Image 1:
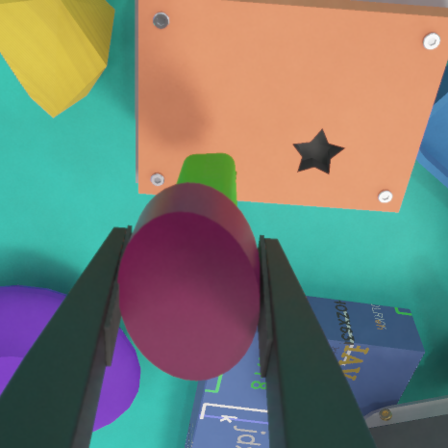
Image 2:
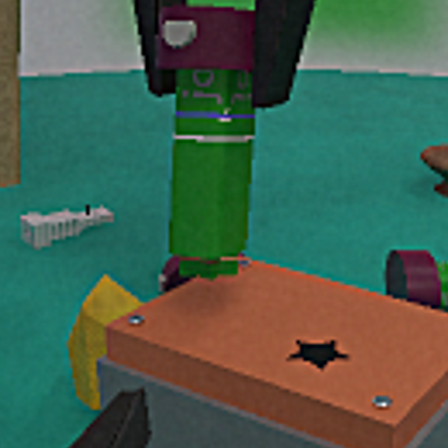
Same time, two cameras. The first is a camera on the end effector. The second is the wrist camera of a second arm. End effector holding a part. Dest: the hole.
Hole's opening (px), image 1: [317, 153]
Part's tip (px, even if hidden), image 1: [212, 179]
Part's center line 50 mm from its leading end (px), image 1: [192, 278]
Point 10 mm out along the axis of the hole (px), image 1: [321, 172]
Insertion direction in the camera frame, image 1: [0.04, -0.60, 0.80]
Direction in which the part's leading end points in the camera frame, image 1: [0.09, -0.47, 0.88]
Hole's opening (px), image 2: [318, 353]
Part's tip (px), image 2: [207, 273]
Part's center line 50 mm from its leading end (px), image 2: [220, 51]
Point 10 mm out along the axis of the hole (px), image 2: [320, 312]
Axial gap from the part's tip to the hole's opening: 13.0 mm
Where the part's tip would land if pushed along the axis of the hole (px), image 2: [208, 325]
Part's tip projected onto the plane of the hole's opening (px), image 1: [213, 155]

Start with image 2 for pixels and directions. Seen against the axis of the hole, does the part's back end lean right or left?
Right

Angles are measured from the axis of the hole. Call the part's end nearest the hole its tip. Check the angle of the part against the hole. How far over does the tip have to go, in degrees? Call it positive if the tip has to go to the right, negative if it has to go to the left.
+2°

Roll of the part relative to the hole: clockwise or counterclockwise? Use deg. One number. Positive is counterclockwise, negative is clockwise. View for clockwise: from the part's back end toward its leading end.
9

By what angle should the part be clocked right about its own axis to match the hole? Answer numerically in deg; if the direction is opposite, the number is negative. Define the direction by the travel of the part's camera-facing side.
-9

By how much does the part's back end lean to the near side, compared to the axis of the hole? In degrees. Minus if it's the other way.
-9

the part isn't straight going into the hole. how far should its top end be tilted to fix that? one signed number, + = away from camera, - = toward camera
-9°

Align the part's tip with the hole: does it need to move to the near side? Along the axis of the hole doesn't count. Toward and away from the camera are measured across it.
Yes

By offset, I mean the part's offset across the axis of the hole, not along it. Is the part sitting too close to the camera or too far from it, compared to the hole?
Too far

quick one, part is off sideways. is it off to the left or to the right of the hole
to the left

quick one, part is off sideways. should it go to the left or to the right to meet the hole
to the right
